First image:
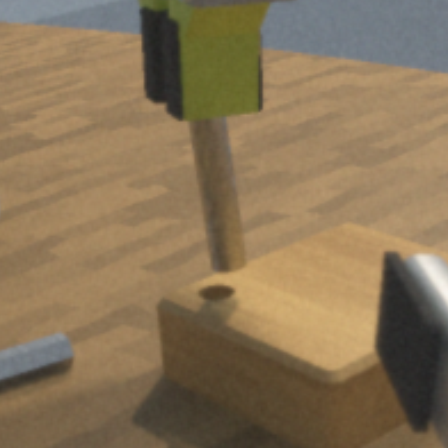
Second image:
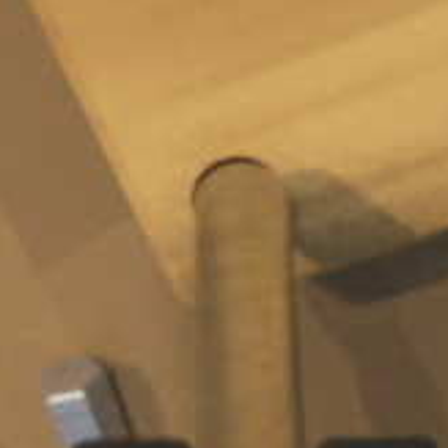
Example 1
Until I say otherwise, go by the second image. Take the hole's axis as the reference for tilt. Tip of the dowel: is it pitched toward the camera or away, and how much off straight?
Toward, 4°
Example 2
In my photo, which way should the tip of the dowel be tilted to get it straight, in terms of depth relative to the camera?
Away from the camera
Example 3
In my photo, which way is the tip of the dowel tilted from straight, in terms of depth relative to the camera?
Toward the camera
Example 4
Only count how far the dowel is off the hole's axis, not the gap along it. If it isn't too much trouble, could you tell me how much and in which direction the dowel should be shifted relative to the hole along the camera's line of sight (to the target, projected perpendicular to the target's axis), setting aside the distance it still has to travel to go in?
3.2 mm away from the camera
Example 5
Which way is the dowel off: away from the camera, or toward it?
toward
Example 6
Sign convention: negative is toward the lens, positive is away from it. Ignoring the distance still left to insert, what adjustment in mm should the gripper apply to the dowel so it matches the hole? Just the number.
3.2
